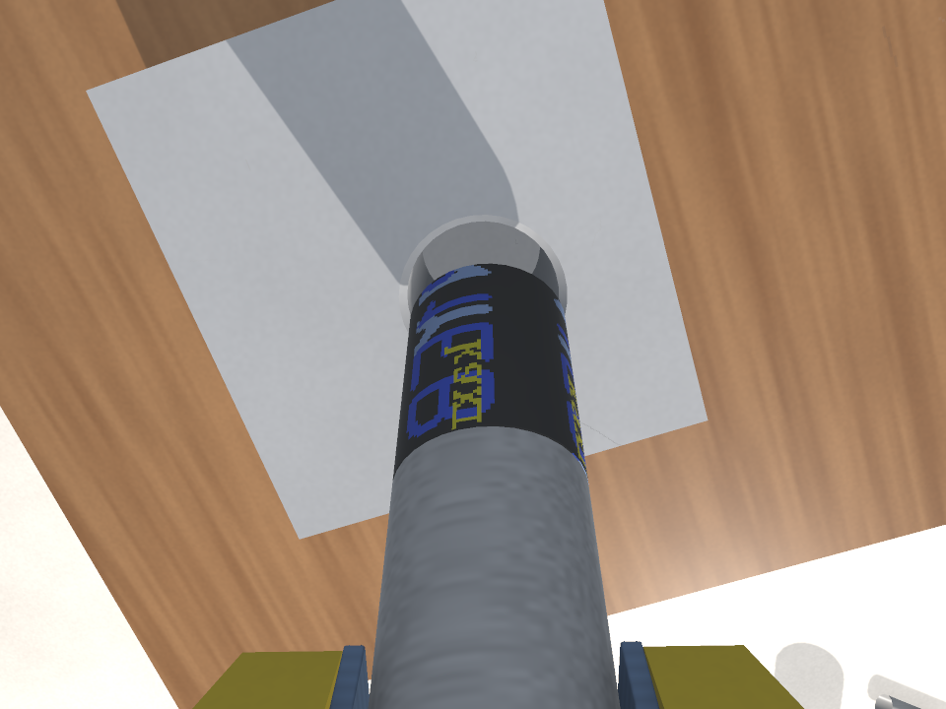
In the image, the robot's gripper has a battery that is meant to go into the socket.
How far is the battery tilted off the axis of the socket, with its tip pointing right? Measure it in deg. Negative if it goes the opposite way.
1
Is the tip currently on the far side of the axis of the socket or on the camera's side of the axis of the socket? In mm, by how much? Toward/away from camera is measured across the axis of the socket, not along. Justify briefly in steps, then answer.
Tip at (487, 325), socket at (483, 298)
Gap along the axis ≈ 6.3 mm
Pushed straight in, it lands at (486, 305)
Its miss has a component of 7.3 px away from the camera
Scale that way ≈ 9.63 px/mm
Offset = 7.3 / 9.63 = 0.8 mm
Answer: 0.8 mm to the far side
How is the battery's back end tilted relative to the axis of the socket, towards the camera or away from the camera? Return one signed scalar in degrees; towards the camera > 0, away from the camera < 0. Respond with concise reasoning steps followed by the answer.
Tip at (487, 325)
30 mm back along its center line: (492, 623)
If it were straight, that would be at (496, 493)
The difference has a component of 147.2 px away from the camera
At about 14.28 px/mm, that's 147.2 / 14.28 = 10.3 mm
Its back end leans asin(10.3 / 30) = 20° that way, so its tip points towards the camera
Answer: -20
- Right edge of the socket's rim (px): (559, 295)
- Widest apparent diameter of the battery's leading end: 155 px
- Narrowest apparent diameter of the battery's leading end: 121 px
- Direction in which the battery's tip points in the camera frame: [0.00, -0.64, 0.77]
